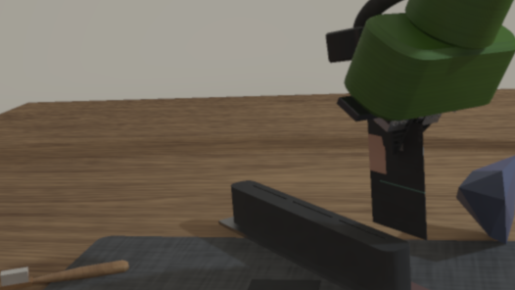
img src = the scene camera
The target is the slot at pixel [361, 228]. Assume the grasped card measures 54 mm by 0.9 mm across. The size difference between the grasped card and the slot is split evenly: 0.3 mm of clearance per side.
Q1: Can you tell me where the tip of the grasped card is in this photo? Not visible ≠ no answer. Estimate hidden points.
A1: (398, 230)
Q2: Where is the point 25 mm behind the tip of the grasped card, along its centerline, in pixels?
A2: (397, 198)
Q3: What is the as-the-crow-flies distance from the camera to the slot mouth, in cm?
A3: 59.9 cm
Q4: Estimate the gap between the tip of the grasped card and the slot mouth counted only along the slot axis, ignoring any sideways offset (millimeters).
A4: 0.8
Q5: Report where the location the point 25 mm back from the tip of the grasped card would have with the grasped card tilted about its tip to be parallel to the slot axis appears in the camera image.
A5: (397, 198)
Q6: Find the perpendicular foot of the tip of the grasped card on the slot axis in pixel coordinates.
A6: (361, 227)
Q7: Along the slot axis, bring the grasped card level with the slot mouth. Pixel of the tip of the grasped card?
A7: (398, 232)
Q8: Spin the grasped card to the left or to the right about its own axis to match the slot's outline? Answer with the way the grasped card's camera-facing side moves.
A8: left
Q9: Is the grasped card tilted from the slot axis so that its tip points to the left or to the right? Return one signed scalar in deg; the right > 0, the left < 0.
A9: 0
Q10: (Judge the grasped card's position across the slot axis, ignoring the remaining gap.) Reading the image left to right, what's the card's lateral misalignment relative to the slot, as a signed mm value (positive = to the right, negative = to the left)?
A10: +28.0 mm
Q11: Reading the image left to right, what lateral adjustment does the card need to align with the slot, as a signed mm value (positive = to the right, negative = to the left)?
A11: -28.0 mm
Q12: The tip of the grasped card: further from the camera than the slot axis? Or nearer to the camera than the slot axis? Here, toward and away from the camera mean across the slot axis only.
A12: nearer
